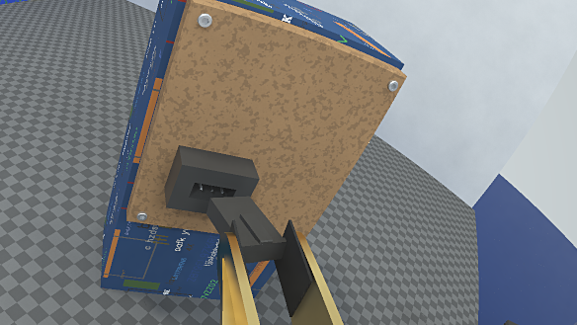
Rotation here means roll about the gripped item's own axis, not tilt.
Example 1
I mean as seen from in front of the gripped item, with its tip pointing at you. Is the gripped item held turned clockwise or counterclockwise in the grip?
counterclockwise
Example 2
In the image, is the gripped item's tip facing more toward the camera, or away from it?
away
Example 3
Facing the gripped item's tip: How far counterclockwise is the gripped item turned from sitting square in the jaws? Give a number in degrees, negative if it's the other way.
6
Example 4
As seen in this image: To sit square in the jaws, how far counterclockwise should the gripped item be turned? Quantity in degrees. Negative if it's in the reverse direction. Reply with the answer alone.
6
